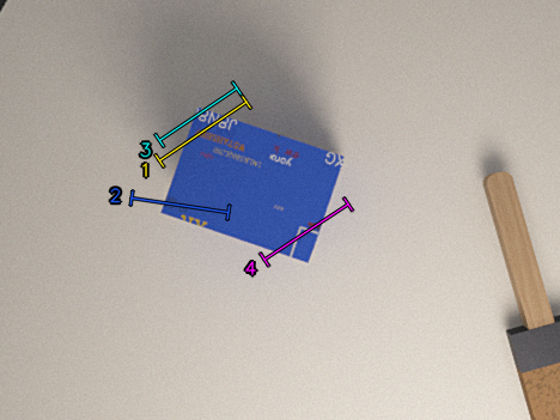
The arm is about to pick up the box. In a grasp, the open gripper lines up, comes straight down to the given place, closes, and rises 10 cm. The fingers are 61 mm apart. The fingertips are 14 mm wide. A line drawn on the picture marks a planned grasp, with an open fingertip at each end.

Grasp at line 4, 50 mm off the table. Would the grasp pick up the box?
No
